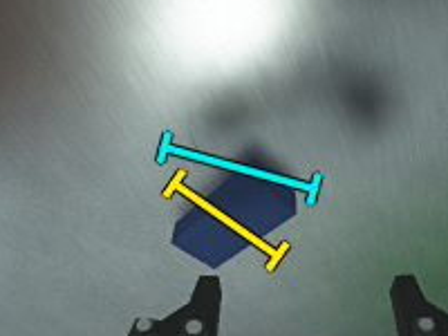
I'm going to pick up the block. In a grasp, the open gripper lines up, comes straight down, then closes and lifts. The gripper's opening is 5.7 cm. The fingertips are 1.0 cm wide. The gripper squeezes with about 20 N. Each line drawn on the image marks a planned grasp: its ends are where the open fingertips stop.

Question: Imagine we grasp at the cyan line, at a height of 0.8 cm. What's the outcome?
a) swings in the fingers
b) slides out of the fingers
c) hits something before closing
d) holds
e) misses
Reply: b
